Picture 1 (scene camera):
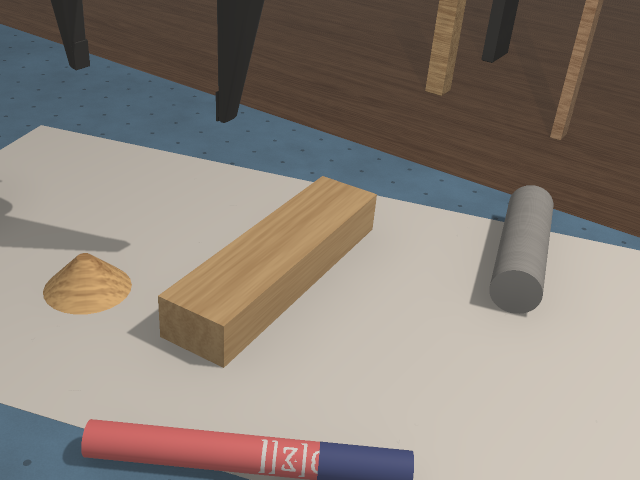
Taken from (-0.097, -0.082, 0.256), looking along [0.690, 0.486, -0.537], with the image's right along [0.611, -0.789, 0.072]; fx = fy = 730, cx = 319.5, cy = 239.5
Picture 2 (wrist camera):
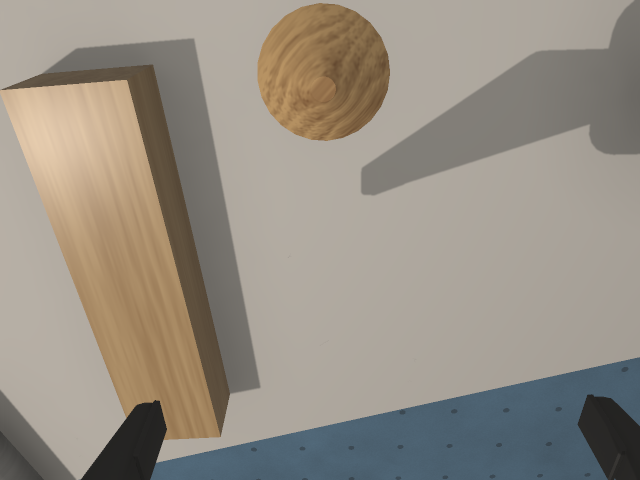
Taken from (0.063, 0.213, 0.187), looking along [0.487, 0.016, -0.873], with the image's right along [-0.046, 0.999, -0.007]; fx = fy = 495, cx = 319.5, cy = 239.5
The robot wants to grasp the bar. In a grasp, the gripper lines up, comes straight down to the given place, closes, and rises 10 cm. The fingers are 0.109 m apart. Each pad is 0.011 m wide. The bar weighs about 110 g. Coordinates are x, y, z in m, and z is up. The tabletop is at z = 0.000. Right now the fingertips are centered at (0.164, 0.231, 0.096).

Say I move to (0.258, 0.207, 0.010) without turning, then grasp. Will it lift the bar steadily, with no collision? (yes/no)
no

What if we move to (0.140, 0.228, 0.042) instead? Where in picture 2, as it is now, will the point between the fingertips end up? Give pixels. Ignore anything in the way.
(356, 232)

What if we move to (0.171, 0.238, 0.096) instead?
(394, 428)

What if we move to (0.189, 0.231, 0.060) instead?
(355, 379)

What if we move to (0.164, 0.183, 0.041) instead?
(225, 285)

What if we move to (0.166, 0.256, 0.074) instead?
(449, 362)

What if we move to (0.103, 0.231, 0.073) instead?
(387, 156)
